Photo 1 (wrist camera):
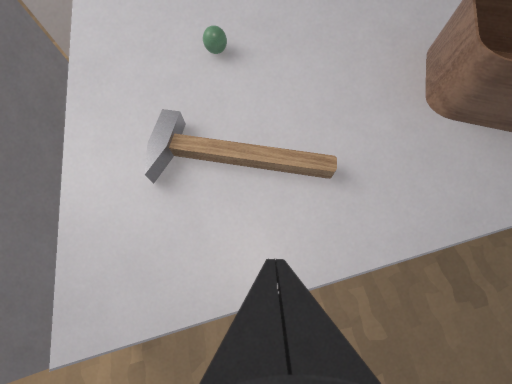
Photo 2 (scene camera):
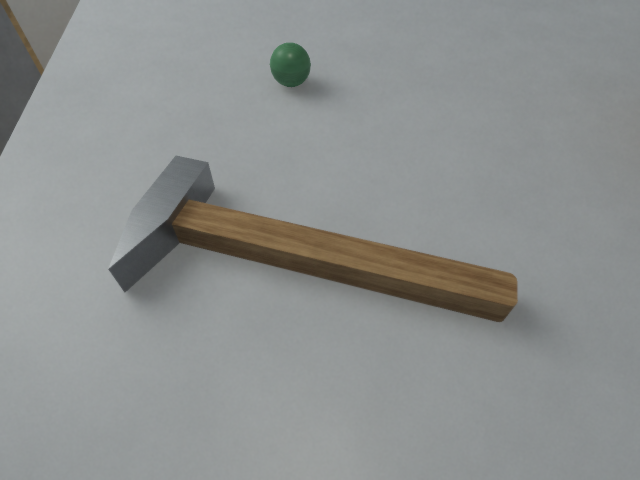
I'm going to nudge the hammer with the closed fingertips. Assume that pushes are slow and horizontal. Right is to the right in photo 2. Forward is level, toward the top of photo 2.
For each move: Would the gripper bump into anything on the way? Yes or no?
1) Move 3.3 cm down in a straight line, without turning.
No
